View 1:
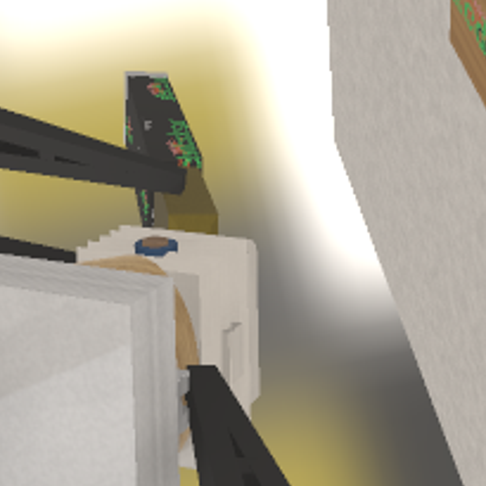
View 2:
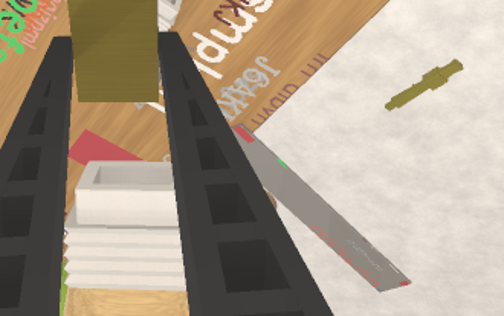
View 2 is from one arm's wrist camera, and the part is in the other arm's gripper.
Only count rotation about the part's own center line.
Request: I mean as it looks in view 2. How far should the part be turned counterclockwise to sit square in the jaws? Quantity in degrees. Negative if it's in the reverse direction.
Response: 4
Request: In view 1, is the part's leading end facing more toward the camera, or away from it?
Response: Away
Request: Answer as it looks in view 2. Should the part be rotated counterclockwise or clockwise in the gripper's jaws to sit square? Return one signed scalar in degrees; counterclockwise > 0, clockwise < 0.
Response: 4
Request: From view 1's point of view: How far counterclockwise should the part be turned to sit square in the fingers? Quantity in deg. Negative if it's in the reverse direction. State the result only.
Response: -4
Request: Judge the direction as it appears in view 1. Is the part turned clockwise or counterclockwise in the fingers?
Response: Counterclockwise
